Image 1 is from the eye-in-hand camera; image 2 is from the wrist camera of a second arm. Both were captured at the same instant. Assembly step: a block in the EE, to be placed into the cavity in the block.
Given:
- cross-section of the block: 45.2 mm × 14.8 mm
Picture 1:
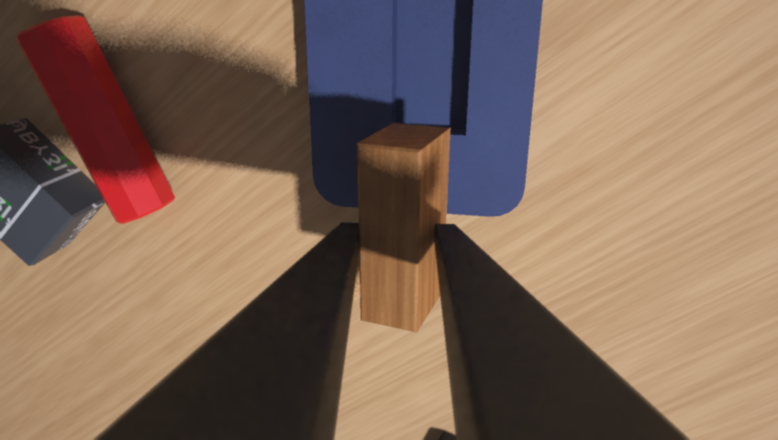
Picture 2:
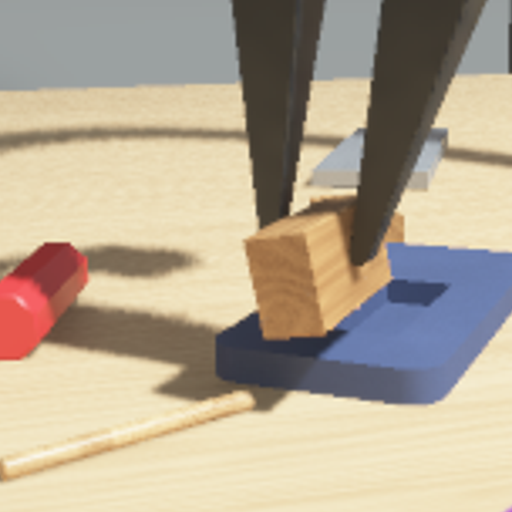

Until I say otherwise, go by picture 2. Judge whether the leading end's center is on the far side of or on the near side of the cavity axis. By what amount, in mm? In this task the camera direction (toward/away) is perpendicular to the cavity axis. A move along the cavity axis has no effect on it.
40 mm to the near side
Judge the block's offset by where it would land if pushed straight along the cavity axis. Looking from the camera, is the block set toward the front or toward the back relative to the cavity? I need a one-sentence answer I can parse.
It is set toward the front.
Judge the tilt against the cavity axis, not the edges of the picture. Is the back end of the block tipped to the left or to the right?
left
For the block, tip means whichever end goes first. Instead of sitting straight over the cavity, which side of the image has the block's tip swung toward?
Right
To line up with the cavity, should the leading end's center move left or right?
right
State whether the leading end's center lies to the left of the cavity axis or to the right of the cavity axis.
left
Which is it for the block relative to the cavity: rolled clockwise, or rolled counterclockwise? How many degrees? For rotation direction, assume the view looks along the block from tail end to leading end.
0°
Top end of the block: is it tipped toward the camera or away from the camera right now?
away
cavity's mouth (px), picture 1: [431, 35]
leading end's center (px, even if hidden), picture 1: [420, 209]
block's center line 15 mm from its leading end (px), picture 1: [400, 230]
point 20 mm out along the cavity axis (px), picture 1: [421, 42]
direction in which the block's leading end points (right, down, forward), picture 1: [0.37, -0.35, 0.86]
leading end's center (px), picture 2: [332, 308]
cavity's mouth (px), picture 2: [392, 304]
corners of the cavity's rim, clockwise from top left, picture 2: [323, 327], [386, 278], [452, 284], [398, 335]
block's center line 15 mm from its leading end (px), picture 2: [320, 247]
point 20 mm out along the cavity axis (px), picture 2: [392, 233]
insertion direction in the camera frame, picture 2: [0.01, 0.96, 0.27]
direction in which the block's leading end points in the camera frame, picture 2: [0.19, 0.96, 0.20]
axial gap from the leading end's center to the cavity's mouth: 11 mm
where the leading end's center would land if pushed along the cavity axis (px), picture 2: [333, 353]
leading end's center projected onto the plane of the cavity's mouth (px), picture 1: [425, 196]
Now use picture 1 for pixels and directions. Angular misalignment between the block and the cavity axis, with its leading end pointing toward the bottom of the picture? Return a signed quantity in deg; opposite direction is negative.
0
